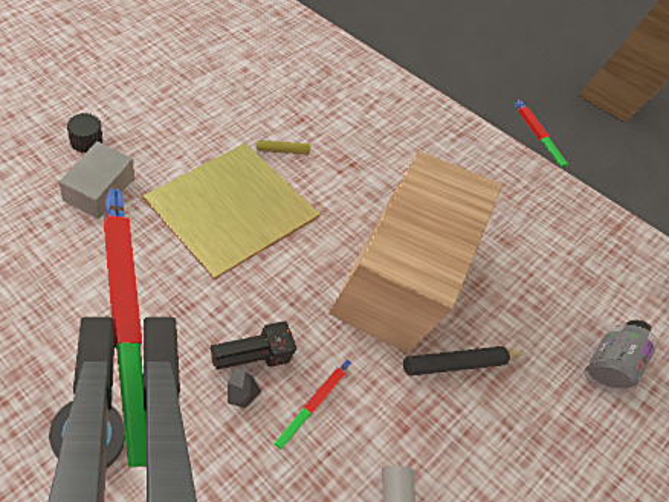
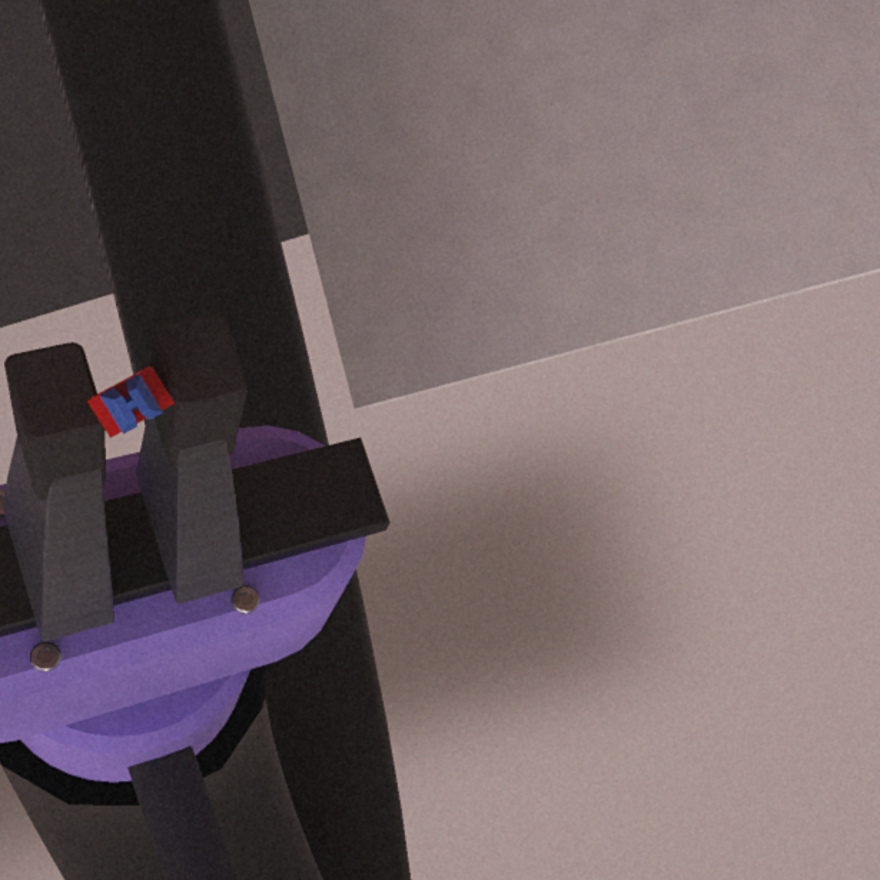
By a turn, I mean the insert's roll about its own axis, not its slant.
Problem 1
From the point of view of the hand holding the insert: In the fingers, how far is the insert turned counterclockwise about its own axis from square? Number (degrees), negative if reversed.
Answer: -16
